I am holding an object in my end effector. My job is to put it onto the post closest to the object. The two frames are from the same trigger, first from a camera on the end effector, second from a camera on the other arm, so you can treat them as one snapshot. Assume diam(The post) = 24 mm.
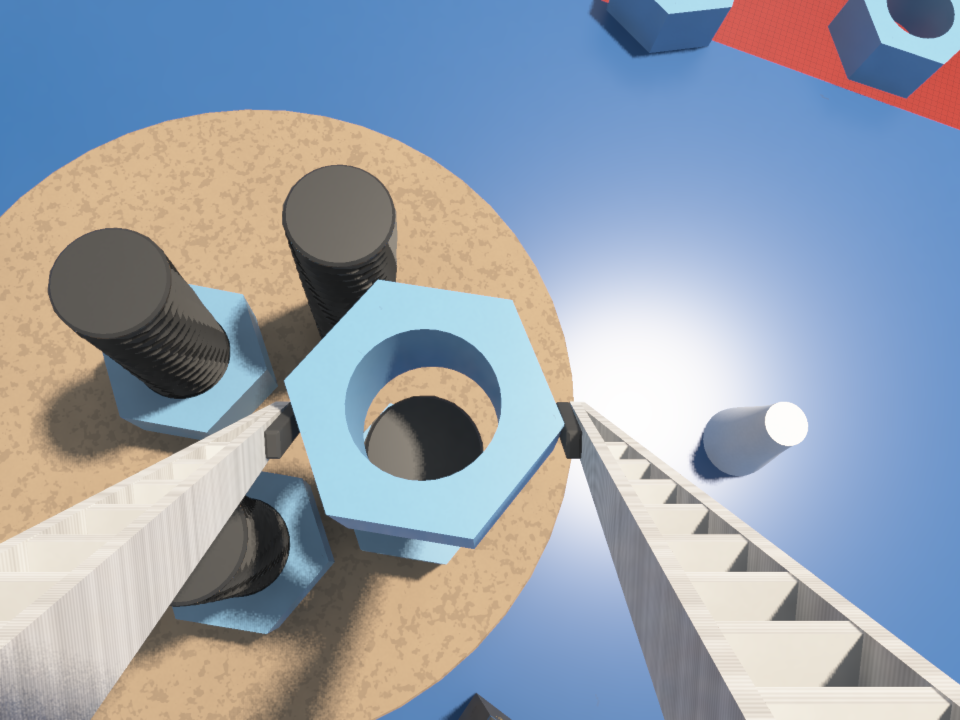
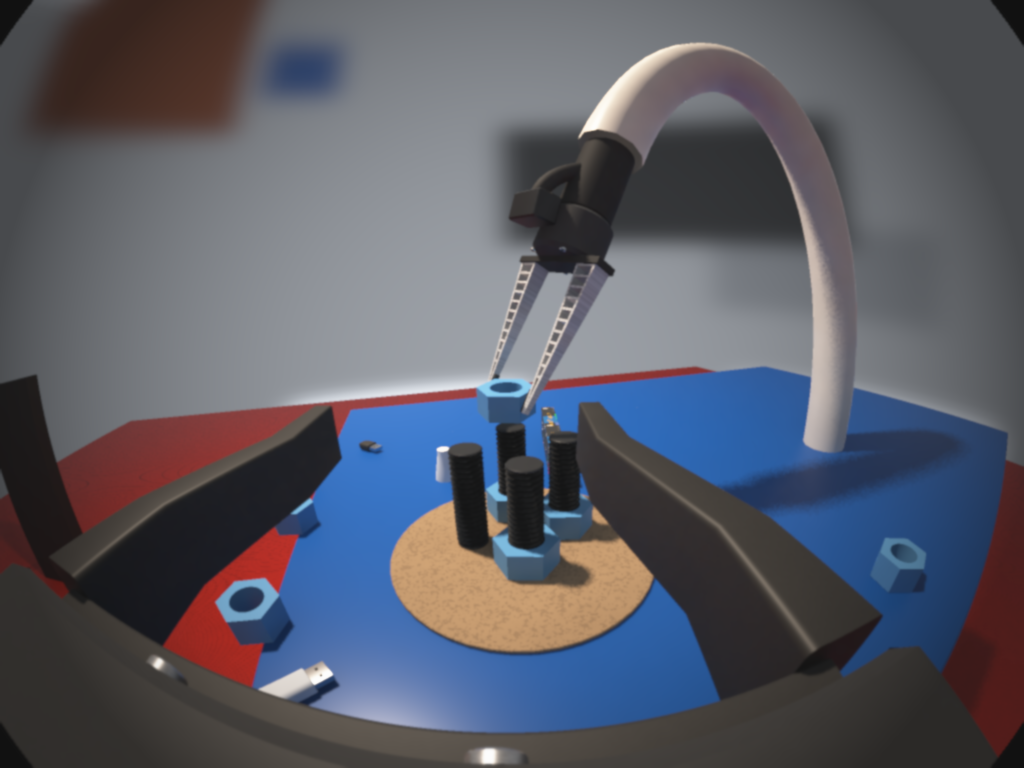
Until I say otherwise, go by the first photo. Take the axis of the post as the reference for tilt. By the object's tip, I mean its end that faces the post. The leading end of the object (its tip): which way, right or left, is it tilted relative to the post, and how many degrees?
Right, 6°
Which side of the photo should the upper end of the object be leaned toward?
The right.
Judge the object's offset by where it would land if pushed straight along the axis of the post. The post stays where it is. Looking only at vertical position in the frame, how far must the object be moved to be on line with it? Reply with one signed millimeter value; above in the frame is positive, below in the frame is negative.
-2 mm
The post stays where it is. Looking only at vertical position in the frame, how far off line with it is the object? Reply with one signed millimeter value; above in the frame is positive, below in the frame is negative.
+2 mm
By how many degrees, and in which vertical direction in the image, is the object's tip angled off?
3° down
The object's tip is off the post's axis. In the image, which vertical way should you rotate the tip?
Up
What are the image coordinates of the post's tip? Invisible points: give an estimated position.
(424, 453)
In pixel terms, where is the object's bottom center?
(431, 431)
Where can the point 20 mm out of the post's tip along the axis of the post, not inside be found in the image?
(429, 436)
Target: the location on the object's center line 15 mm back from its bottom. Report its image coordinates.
(425, 411)
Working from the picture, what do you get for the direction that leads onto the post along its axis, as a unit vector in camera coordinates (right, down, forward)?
[-0.10, 0.25, 0.96]
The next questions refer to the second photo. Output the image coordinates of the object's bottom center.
(506, 412)
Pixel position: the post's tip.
(510, 425)
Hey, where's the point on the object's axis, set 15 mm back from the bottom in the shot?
(506, 394)
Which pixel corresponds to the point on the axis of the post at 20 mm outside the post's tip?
(509, 400)
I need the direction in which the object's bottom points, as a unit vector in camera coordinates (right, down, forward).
[0.02, 0.95, 0.33]
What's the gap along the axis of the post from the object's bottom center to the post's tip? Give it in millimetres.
11 mm
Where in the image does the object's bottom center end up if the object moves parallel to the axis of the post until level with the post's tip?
(507, 426)
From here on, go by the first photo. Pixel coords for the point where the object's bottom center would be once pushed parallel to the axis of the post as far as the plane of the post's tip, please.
(428, 440)
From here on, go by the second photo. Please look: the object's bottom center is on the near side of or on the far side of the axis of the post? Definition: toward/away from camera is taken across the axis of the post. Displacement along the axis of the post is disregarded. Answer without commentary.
near side
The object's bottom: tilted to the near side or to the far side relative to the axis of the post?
far side
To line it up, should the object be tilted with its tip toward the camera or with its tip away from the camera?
Tilt it 7° with its tip toward the camera.
